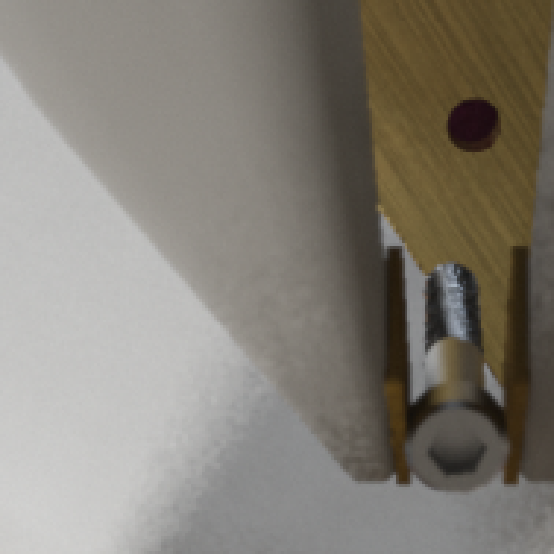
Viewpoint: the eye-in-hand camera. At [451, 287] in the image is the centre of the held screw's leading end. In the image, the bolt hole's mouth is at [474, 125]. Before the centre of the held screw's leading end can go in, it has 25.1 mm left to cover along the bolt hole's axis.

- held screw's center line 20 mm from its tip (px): [454, 378]
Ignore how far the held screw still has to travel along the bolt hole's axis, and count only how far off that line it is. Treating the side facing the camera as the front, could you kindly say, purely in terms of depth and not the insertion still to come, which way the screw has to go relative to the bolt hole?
Toward the front
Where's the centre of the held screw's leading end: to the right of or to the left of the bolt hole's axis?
left
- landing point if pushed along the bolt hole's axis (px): [432, 187]
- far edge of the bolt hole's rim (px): [480, 152]
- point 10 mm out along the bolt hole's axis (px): [483, 160]
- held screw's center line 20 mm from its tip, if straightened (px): [470, 387]
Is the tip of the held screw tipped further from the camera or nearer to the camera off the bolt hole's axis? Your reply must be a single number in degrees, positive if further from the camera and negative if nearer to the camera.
3
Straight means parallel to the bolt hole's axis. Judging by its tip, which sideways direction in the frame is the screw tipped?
Right
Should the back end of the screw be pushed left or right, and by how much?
Right, 3°
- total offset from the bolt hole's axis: 7 mm
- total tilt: 4 degrees
